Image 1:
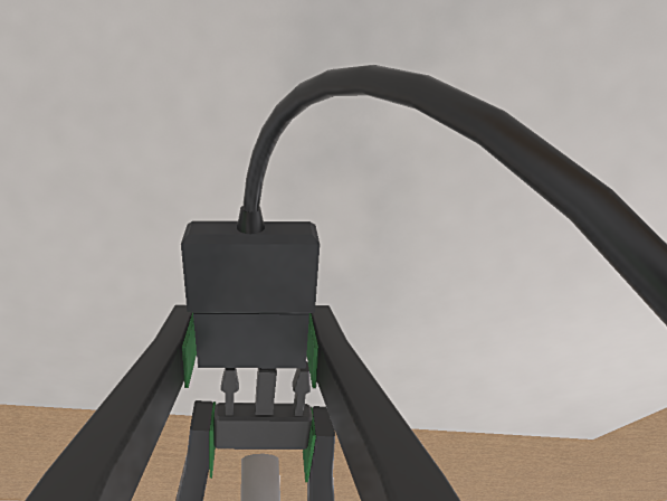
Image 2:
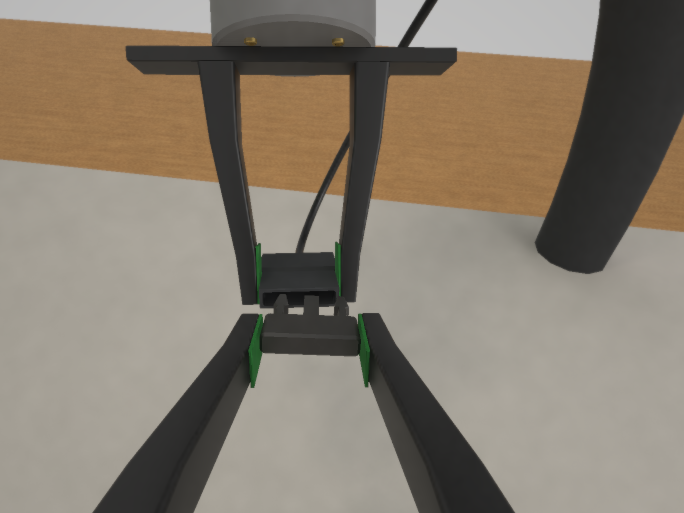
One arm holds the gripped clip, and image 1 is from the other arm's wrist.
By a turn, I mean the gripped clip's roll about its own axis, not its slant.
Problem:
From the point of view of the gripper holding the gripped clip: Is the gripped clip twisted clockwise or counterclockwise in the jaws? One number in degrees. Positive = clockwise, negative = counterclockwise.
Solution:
3
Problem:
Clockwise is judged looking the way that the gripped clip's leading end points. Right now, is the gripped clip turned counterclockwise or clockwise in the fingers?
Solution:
clockwise
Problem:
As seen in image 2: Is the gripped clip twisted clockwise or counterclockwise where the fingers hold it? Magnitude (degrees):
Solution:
clockwise, 3 degrees
